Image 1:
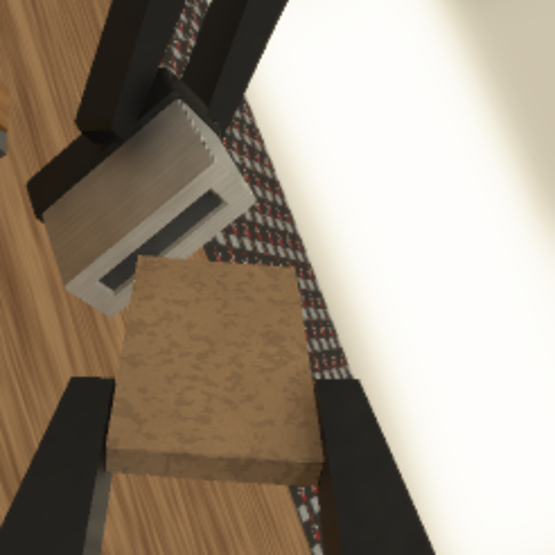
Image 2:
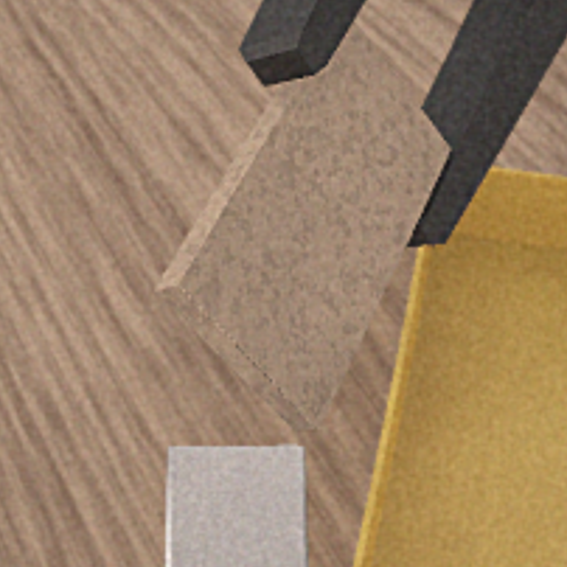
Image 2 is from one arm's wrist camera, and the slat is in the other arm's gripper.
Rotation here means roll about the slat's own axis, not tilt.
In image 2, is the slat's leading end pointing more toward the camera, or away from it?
toward

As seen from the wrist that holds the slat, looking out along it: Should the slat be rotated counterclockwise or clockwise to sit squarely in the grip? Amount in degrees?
counterclockwise, 5°
